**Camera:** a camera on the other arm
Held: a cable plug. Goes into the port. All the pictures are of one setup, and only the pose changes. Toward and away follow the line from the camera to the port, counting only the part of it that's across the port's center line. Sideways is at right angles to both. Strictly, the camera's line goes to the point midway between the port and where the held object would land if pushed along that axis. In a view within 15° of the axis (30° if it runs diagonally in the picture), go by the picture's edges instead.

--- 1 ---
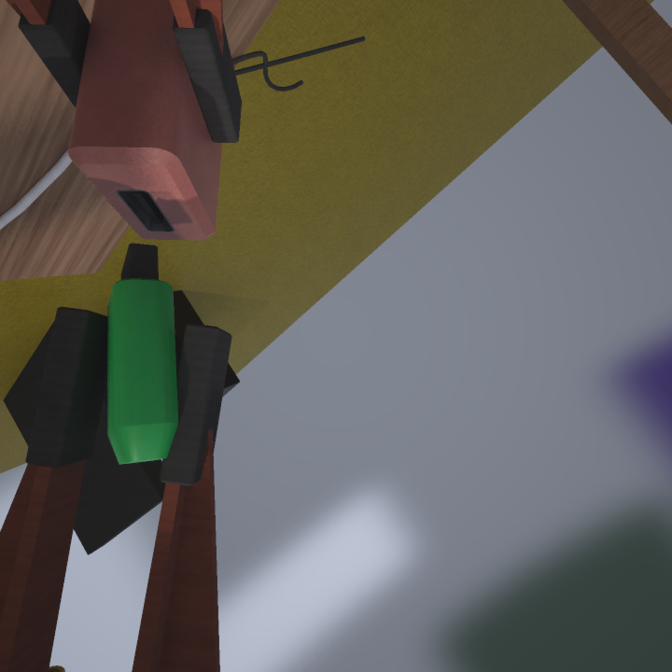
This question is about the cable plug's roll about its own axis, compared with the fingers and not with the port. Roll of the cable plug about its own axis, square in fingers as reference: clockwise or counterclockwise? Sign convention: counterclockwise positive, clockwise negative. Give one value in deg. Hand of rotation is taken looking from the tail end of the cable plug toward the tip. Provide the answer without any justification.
-28
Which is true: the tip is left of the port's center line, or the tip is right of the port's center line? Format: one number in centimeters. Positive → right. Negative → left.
-0.08
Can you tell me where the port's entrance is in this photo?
[148, 212]

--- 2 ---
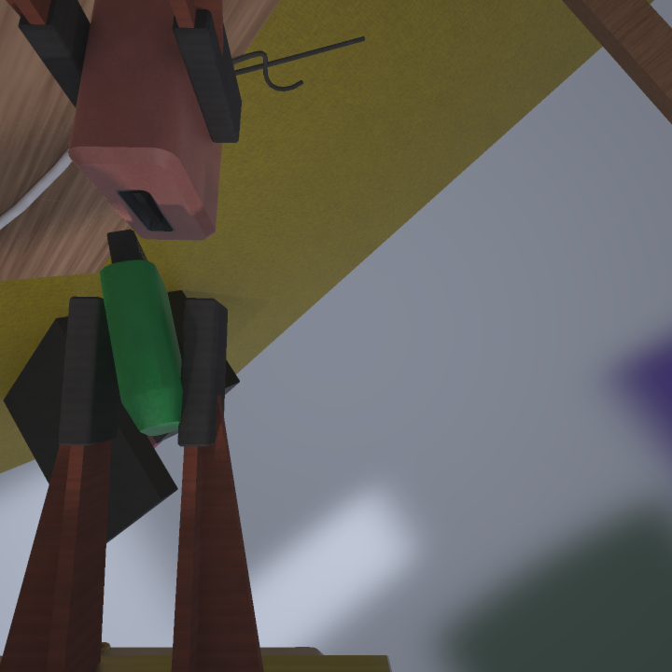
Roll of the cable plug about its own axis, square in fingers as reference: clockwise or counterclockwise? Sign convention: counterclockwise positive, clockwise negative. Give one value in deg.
-9
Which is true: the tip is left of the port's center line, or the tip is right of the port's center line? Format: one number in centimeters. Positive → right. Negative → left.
-0.29
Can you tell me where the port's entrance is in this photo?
[148, 212]

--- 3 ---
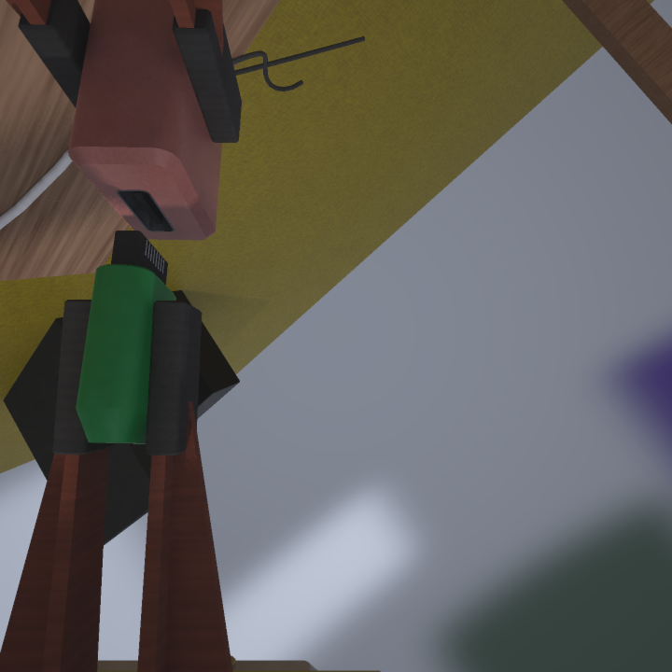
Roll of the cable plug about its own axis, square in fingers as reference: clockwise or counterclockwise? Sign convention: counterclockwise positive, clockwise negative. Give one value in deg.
0
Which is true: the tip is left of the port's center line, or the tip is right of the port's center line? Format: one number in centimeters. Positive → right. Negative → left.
0.00
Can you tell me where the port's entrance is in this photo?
[148, 212]
